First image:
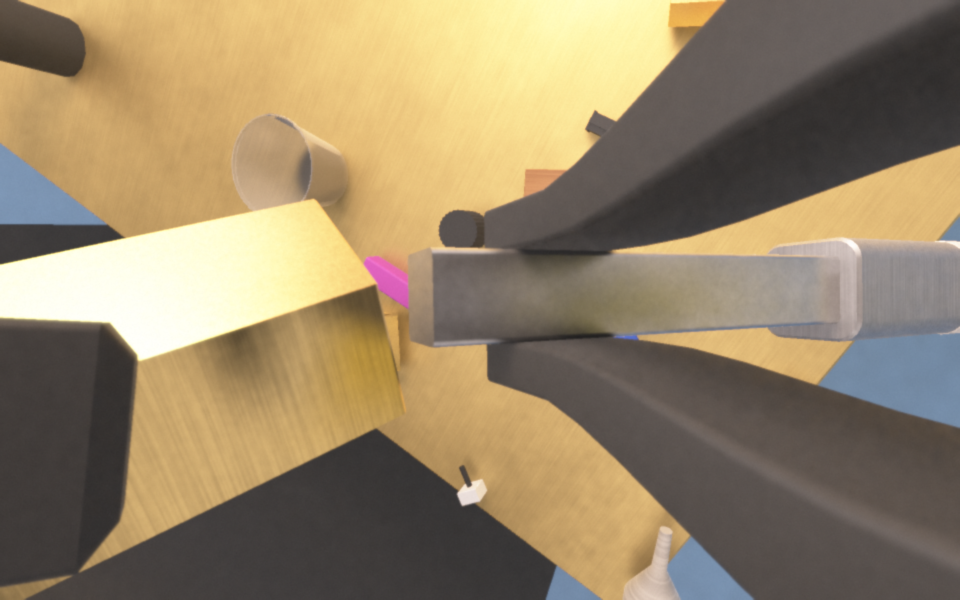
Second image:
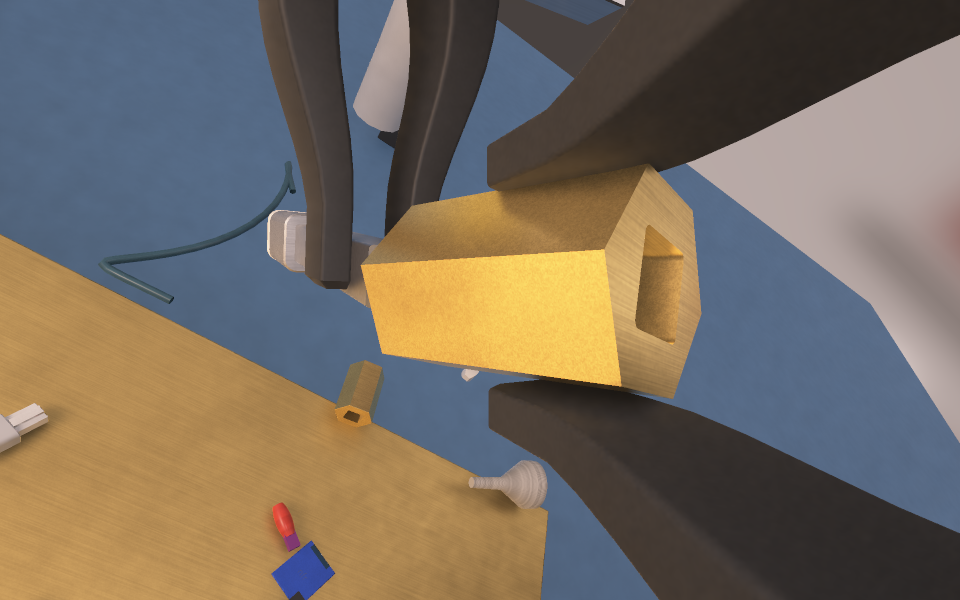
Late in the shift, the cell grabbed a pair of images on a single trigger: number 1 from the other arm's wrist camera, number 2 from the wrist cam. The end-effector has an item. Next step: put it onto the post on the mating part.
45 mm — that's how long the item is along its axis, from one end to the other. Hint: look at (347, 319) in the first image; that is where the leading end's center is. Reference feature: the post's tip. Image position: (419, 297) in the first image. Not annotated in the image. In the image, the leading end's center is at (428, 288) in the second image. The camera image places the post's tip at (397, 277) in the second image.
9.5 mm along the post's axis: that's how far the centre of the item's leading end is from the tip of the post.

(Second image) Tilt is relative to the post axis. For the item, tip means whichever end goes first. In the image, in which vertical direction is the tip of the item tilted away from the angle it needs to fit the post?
Down
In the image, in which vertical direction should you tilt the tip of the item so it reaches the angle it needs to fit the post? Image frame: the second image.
Up
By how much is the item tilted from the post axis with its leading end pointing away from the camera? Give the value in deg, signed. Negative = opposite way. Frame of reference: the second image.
-13
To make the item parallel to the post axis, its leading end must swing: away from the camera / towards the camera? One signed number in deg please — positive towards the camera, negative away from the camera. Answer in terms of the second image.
-13
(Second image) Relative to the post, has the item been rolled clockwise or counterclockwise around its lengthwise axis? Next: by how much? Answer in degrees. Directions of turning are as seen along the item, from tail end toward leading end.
clockwise, 15°
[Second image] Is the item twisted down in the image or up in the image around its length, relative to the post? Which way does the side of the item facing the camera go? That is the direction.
up
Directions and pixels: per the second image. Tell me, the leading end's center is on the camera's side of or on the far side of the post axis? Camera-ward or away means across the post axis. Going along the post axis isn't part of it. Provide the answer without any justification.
far side
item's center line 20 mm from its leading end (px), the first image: (175, 380)
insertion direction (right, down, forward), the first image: [0.92, -0.02, 0.38]
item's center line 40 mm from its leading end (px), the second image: (623, 287)
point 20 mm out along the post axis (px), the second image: (439, 294)
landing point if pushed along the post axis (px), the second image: (409, 281)
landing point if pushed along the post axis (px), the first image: (418, 317)
